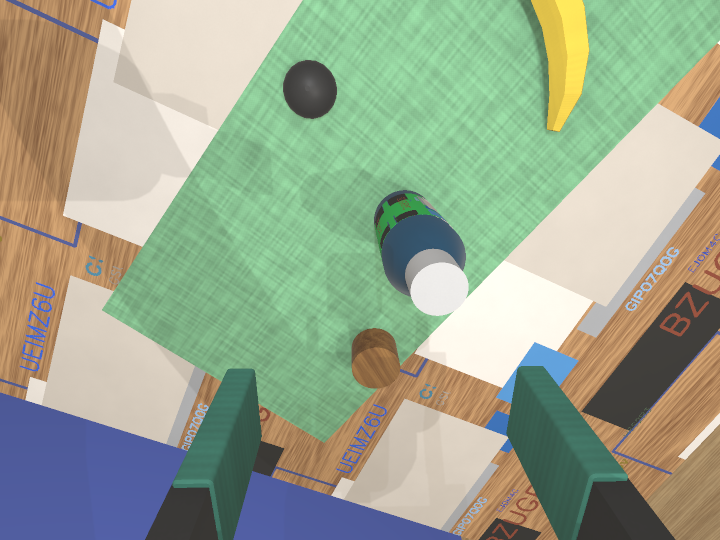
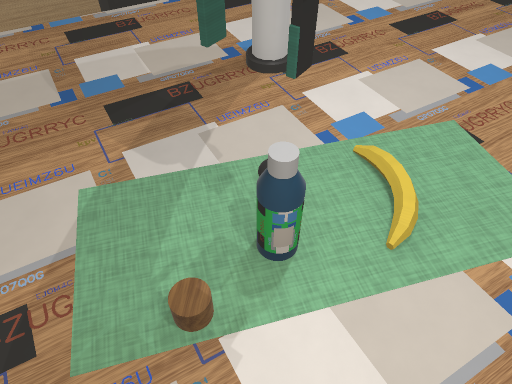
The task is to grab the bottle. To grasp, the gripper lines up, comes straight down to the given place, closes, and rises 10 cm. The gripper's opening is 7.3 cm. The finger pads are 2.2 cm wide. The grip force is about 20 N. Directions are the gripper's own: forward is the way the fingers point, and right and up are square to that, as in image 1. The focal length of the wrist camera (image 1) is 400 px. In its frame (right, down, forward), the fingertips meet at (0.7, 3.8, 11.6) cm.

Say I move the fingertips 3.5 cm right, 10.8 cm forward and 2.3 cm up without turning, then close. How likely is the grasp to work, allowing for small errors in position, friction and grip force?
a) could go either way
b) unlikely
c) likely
b

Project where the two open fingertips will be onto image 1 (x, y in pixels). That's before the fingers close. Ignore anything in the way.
(366, 228) and (506, 228)

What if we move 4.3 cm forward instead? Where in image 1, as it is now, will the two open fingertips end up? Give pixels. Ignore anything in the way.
(282, 329) and (469, 328)

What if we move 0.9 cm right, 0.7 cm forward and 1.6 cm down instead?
(296, 430) and (523, 427)

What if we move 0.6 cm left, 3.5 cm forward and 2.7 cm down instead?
(268, 398) and (453, 396)

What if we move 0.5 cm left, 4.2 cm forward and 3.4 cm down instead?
(275, 402) and (449, 400)
